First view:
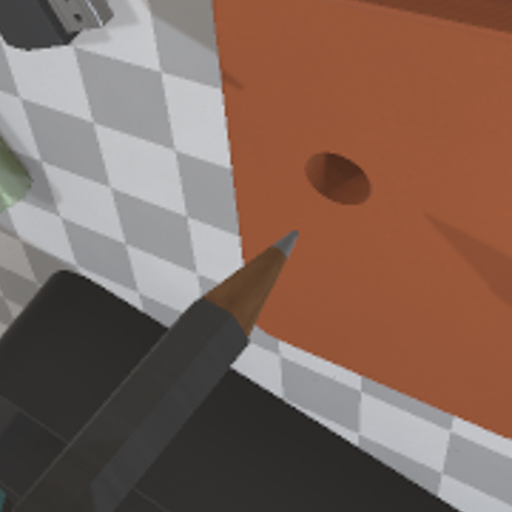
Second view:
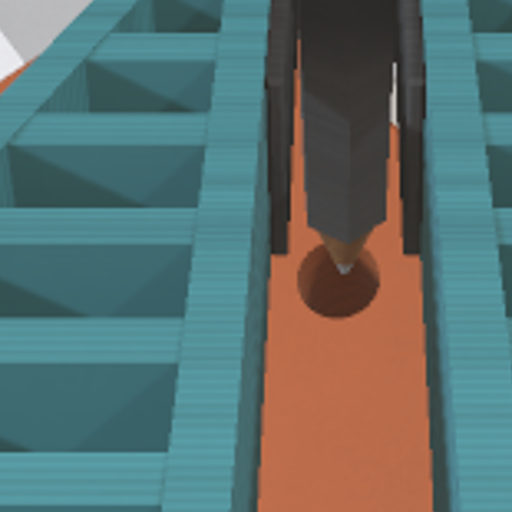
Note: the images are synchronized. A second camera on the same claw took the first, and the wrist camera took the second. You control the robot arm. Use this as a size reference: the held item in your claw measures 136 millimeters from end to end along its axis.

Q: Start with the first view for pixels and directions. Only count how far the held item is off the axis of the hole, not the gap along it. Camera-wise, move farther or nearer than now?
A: Farther

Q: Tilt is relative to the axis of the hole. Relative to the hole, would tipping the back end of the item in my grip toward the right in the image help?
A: Yes

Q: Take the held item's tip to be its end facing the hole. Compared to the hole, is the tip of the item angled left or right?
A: Right.

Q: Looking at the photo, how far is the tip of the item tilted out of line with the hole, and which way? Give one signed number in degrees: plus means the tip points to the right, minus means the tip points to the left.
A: 5°
